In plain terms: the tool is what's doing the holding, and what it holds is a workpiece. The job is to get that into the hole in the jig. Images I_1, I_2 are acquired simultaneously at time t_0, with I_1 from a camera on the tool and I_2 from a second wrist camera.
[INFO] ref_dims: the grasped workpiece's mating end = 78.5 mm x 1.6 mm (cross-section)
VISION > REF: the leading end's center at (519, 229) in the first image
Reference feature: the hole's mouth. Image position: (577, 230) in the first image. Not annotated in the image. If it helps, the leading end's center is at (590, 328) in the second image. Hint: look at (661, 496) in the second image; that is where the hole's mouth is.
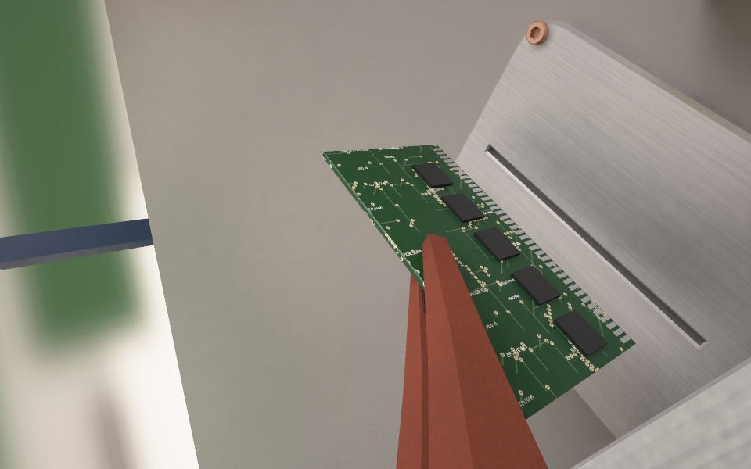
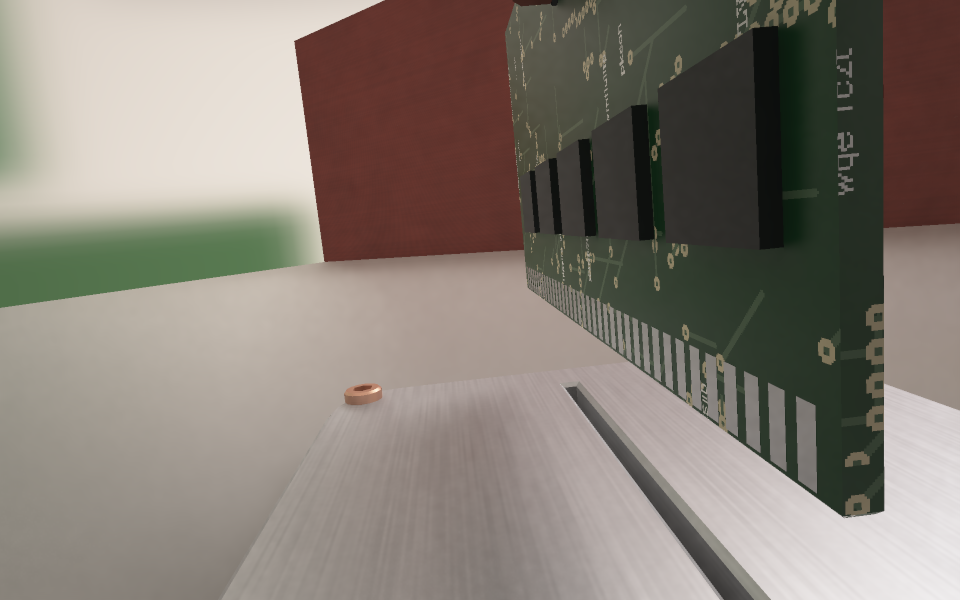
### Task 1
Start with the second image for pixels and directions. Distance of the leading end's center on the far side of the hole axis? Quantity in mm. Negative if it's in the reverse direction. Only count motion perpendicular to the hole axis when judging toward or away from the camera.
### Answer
6.5
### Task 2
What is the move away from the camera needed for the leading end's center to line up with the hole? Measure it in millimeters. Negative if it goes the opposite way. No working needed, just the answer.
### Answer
-6.5
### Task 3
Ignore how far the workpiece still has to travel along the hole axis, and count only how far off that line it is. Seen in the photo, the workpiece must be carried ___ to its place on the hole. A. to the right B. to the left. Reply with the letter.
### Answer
A
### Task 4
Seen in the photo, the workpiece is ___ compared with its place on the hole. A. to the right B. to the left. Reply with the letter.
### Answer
B
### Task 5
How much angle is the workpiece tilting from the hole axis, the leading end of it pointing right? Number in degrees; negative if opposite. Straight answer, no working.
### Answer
0
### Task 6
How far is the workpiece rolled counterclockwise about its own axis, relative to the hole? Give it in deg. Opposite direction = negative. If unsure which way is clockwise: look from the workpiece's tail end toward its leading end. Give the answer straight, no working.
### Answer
0
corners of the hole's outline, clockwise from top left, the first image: (492, 148), (699, 337), (693, 341), (489, 153)
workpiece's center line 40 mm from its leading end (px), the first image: (411, 257)
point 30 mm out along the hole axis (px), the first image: (513, 250)
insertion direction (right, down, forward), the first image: [0.79, -0.16, 0.59]
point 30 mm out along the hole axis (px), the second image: (642, 178)
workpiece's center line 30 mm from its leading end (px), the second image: (567, 29)
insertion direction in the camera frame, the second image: [0.10, 0.99, 0.14]
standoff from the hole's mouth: 15.4 mm
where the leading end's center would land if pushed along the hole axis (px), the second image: (600, 466)
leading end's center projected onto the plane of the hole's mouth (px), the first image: (550, 221)
